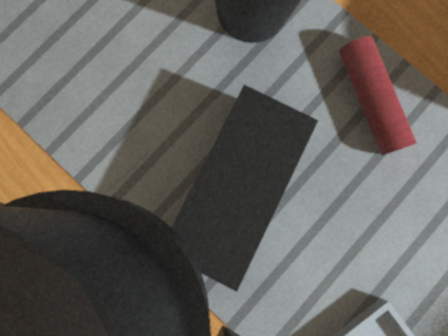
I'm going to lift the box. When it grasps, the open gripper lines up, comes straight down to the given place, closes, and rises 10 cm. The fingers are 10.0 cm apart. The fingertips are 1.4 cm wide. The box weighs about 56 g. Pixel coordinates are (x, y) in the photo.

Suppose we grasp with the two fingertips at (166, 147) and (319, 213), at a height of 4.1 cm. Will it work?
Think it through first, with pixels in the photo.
Way in: clear.
Between the pads: nothing. They close 0.4 cm short of it.
Answer: No
